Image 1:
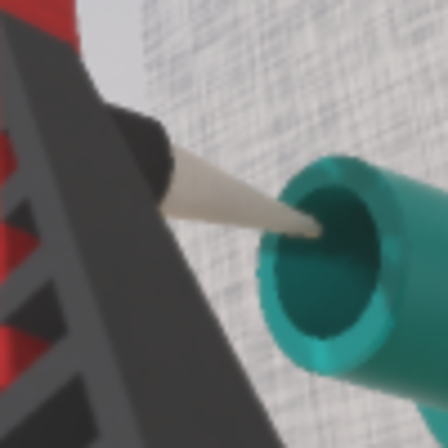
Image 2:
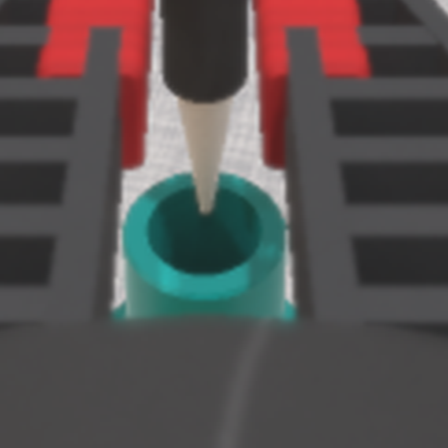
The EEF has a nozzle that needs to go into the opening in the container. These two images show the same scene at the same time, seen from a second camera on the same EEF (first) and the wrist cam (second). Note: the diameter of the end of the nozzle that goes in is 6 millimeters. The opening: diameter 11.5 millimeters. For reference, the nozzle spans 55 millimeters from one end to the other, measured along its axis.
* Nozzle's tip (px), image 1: [315, 229]
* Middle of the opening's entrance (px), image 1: [325, 260]
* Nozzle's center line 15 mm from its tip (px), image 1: [170, 181]
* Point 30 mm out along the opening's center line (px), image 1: [17, 160]
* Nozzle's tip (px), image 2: [206, 208]
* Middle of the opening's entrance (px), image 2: [204, 229]
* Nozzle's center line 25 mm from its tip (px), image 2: [204, 18]
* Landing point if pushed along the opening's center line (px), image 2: [206, 209]
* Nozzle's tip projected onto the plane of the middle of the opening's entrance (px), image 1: [317, 230]
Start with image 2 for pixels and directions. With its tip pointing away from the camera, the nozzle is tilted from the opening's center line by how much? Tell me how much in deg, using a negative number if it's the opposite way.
0
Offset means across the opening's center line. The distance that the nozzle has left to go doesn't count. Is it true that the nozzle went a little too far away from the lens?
Yes
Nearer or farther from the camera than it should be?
farther
